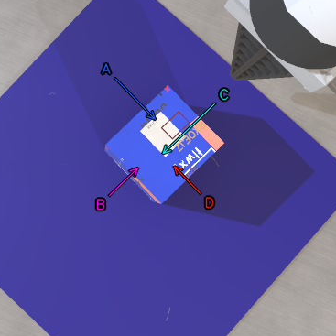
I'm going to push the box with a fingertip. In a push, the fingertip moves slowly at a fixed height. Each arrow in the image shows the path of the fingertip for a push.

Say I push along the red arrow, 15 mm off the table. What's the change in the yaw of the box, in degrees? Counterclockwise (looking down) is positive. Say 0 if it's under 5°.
0
